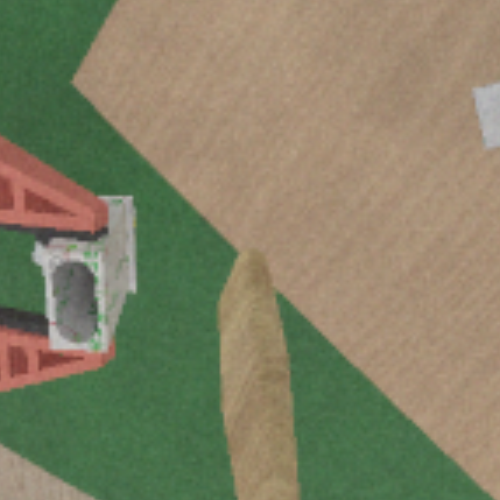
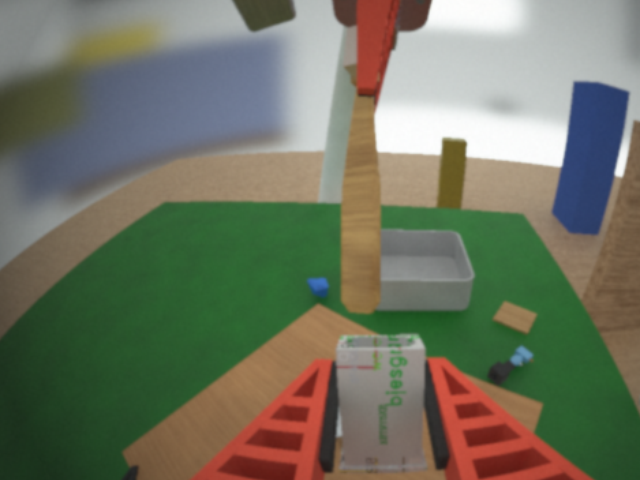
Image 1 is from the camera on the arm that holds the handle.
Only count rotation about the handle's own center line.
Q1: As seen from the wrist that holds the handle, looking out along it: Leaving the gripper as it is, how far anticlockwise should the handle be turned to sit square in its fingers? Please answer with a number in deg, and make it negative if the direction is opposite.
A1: 21.7
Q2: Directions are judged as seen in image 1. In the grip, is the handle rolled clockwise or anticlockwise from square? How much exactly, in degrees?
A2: Clockwise, 21.7°
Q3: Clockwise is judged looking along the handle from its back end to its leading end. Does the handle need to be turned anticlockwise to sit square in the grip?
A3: Yes
